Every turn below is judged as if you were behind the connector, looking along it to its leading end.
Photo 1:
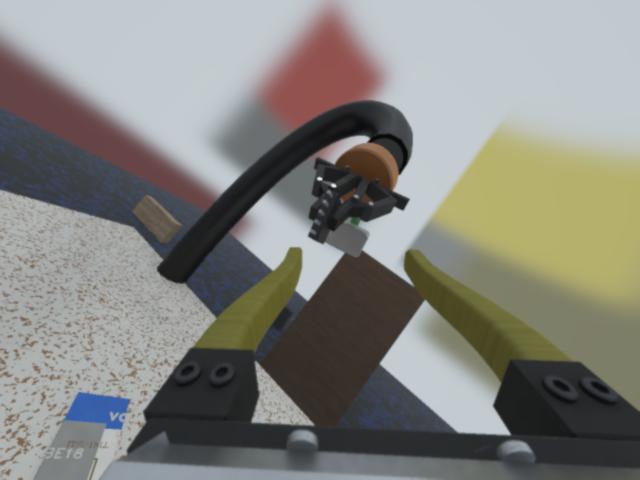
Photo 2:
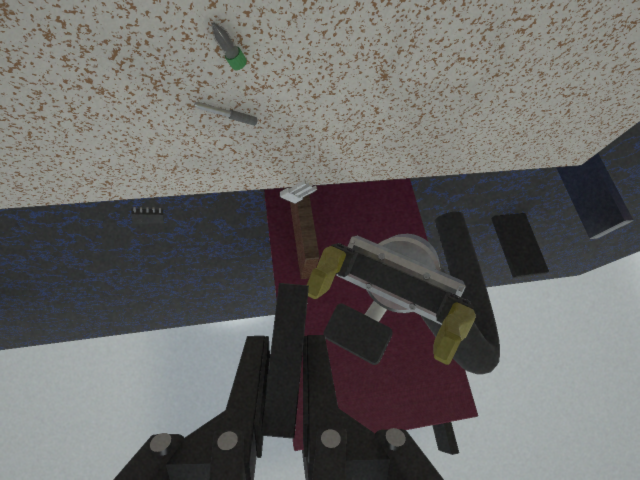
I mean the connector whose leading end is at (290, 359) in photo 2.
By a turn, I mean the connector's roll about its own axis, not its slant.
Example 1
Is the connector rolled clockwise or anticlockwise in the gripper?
clockwise

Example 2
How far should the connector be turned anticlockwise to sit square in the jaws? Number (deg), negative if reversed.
6
